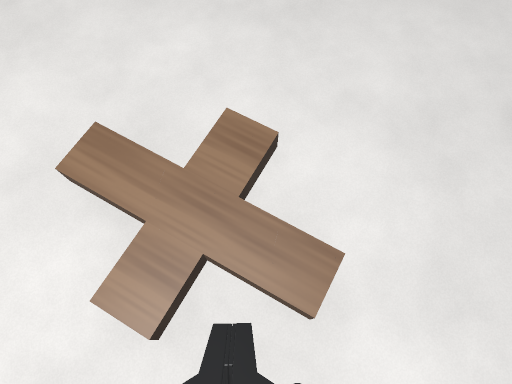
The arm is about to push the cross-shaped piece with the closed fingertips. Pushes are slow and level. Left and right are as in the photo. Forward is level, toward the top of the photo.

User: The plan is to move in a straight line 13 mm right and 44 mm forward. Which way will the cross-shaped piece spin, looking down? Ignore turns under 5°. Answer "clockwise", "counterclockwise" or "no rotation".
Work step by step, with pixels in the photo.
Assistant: The push goes from (233, 344) to (265, 238).
In the photo, it goes mostly up.
The center of mass is at (195, 214).
The push's line passes right of the center of mass.
Pushing up, right of the center of mass, turns it counterclockwise.
Answer: counterclockwise

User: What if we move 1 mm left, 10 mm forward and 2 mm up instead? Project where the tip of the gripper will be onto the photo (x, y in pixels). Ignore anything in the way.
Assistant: (230, 317)

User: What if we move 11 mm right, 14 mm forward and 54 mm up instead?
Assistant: (260, 292)

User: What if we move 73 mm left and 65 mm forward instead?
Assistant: (82, 194)
